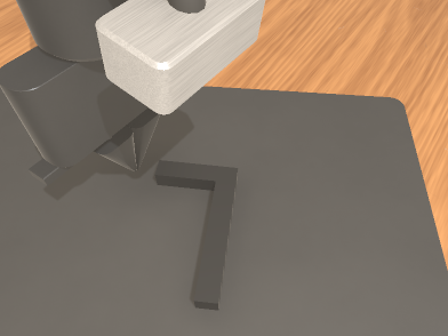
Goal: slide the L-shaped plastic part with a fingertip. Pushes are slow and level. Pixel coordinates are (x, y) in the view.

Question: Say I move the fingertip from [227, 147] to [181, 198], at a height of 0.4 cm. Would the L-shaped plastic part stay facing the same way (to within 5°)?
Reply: No
